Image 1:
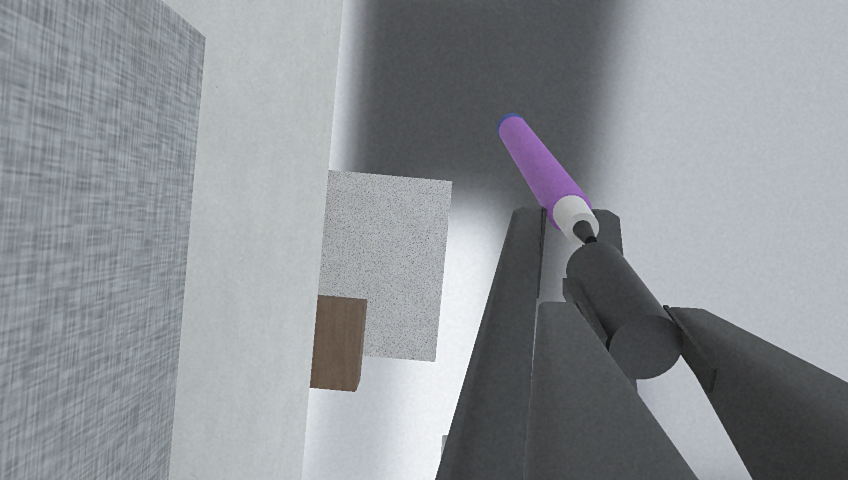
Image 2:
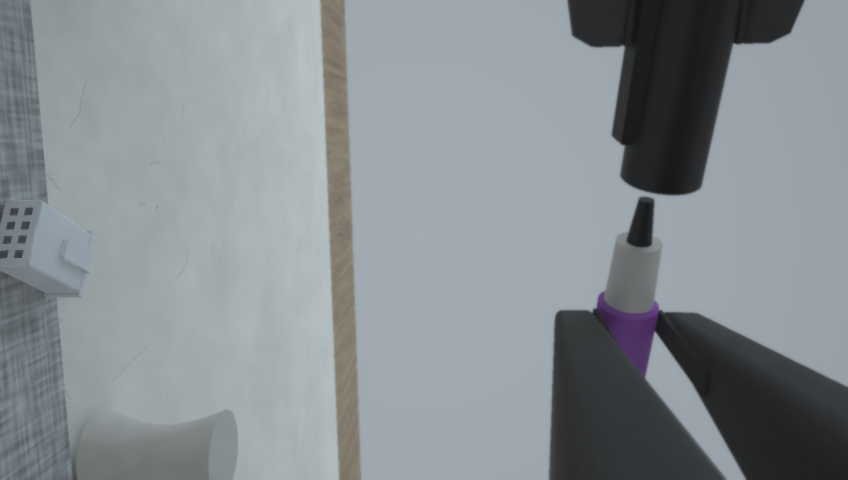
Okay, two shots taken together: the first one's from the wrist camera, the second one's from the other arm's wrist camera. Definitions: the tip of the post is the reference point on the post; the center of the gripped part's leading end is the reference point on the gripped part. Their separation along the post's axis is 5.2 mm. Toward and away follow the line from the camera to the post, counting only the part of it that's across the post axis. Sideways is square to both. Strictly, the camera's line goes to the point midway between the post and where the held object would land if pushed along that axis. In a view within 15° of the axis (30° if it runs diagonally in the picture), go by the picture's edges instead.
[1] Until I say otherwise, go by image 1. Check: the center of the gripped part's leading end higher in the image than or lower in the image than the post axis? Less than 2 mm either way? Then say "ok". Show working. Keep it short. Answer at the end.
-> Leading end at (594,268), post at (590,241)
Gap along the axis ≈ 5.2 mm
Pushed straight on, it lands at (588,259)
Its miss has a component of 17.6 px down in the image
Scale that way ≈ 4.17 px/mm
Offset = 17.6 / 4.17 = 4.2 mm
Answer: lower

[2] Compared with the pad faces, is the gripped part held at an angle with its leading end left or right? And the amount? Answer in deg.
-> left, 2°

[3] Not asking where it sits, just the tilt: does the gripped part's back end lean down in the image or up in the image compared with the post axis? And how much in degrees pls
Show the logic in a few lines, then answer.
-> Leading end at (594,268)
30 mm back along its center line: (639,337)
If it were straight, that would be at (639,336)
The difference has a component of 0.8 px down in the image
At about 5.06 px/mm, that's 0.8 / 5.06 = 0.2 mm
Its back end leans asin(0.2 / 30) = 0° that way
Answer: 0°
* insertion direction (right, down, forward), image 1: [-0.02, -0.35, 0.93]
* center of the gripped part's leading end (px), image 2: (660,180)
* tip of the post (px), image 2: (646,199)
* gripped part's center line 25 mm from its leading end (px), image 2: (690,20)
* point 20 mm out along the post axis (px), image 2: (667,83)
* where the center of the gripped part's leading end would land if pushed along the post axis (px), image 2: (654,209)
